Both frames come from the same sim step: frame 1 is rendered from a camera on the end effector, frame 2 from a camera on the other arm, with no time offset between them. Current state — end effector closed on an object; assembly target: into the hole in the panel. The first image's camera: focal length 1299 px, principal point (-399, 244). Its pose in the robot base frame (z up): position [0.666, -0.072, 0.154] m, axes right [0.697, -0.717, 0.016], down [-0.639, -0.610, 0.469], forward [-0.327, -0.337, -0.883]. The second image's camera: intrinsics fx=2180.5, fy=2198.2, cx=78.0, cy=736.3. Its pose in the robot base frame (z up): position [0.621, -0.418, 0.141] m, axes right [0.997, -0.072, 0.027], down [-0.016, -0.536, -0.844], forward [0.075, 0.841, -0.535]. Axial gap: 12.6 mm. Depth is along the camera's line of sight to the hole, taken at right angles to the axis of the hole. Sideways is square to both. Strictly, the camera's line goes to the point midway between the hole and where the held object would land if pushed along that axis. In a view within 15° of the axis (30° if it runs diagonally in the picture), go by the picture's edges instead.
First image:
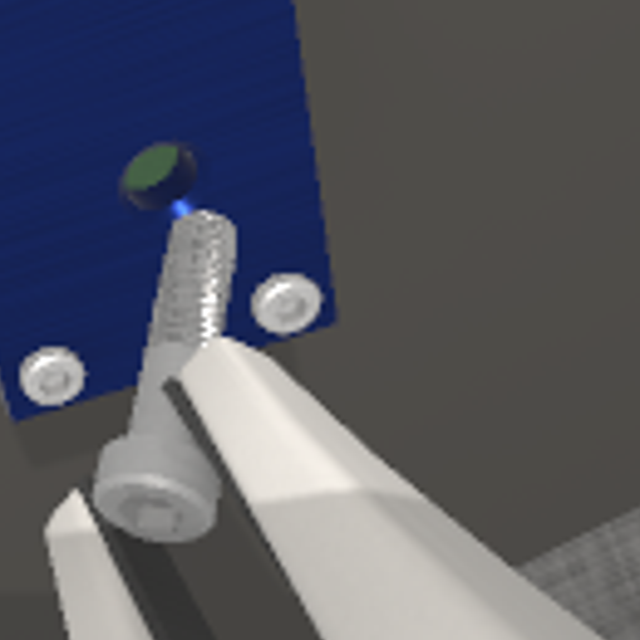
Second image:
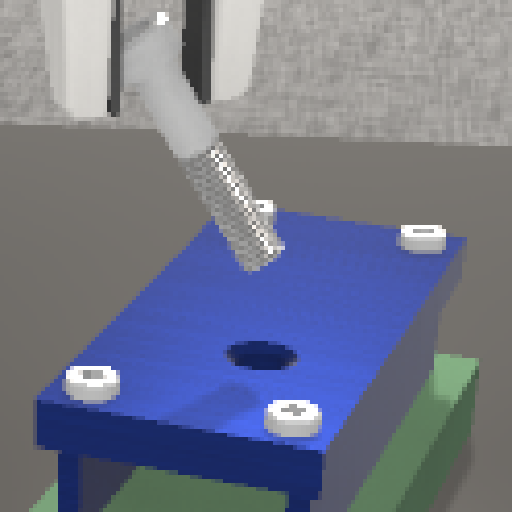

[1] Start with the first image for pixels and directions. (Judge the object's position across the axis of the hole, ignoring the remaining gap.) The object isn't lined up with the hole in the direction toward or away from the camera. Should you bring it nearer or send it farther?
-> Farther
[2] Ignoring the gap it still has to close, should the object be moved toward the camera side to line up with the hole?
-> No
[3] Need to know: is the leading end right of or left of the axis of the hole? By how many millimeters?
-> left, 1 mm
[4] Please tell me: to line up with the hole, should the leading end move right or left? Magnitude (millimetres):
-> right, 1 mm
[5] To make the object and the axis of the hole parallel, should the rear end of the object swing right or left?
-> right
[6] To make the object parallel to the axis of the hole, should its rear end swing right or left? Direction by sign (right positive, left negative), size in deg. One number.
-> 33
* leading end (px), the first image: (204, 232)
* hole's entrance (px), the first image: (165, 182)
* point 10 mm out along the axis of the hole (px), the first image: (205, 225)
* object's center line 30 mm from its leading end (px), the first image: (156, 485)
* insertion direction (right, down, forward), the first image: [-0.02, -0.47, 0.88]
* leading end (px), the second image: (263, 258)
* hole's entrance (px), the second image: (261, 356)
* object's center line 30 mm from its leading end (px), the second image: (143, 52)
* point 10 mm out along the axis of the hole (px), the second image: (267, 281)
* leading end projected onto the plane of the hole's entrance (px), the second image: (256, 351)
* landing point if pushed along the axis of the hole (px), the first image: (153, 177)
